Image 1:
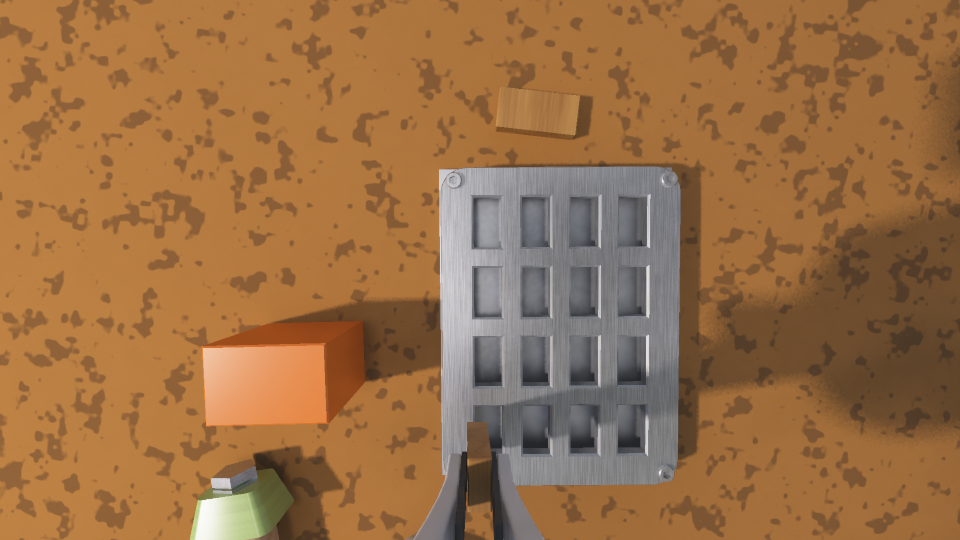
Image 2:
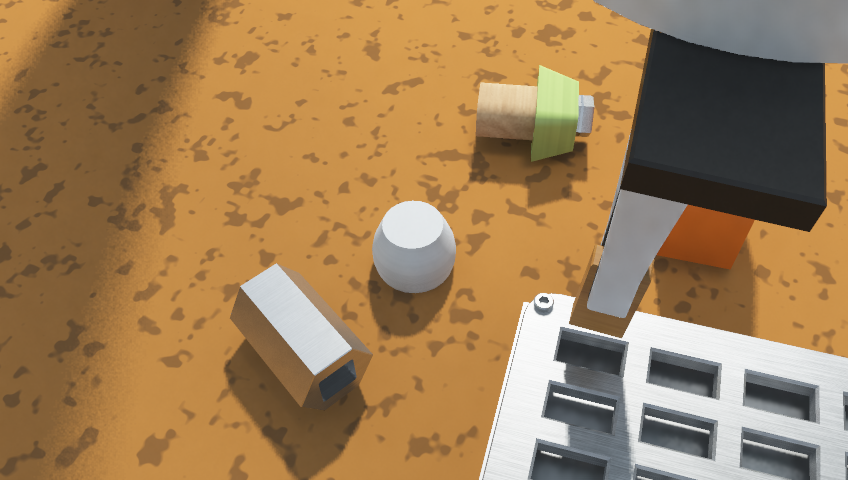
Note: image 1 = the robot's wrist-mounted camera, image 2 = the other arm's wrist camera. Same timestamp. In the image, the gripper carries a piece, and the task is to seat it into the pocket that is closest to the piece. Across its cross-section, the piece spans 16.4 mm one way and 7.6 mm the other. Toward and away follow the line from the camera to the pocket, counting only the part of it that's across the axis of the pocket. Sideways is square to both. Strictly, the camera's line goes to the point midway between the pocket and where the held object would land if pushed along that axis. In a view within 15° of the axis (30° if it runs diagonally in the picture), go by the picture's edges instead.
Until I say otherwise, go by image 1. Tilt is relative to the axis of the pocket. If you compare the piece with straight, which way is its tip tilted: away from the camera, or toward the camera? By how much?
Away from the camera, 4 degrees

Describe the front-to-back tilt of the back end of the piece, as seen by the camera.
Leaning toward the camera

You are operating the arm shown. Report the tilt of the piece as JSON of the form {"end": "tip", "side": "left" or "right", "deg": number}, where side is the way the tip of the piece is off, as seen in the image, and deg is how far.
{"end": "tip", "side": "left", "deg": 2}

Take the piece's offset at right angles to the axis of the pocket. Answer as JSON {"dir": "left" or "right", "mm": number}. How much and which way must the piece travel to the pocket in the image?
{"dir": "right", "mm": 5.0}

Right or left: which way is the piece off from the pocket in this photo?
It's off to the left.
